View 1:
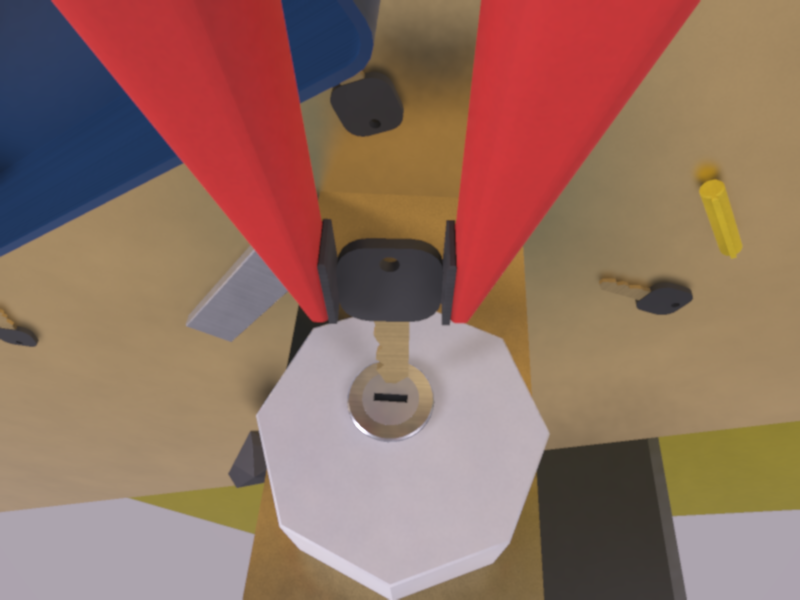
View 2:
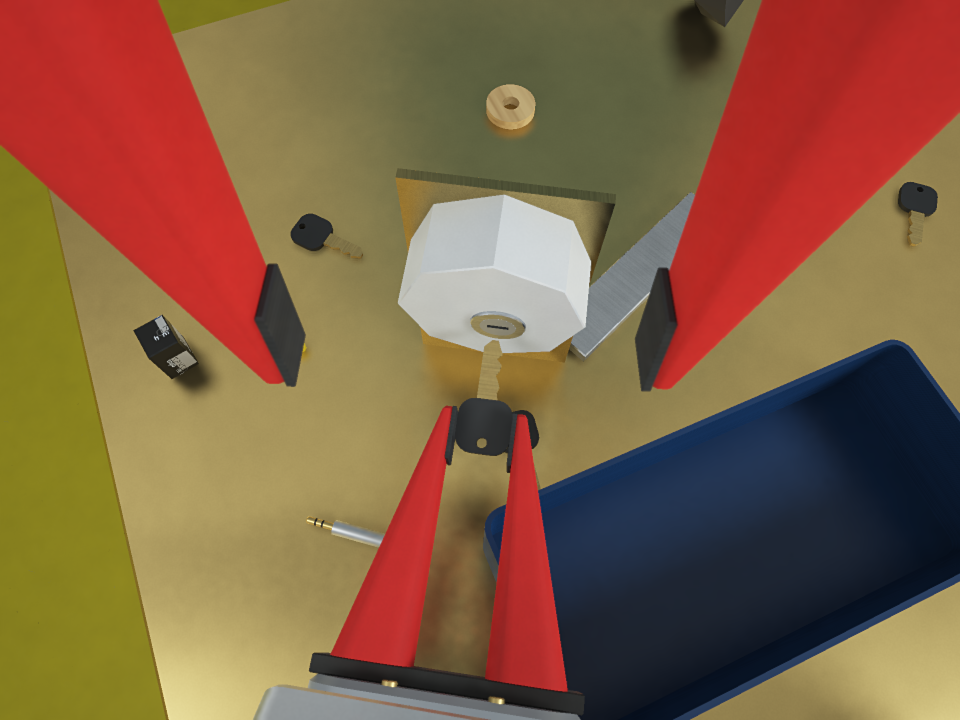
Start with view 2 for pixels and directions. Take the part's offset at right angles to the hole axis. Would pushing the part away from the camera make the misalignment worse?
Yes
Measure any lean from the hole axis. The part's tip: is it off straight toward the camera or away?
Toward, by 11°.
